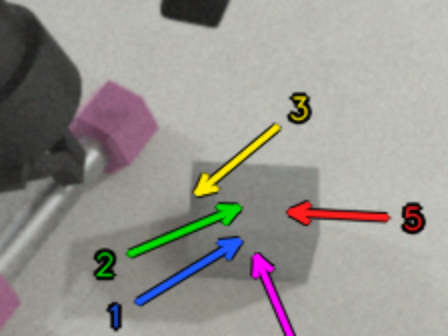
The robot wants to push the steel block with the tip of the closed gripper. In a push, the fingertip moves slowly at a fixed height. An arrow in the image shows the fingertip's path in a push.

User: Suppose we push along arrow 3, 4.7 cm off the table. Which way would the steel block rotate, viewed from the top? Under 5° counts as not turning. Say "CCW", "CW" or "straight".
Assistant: CCW
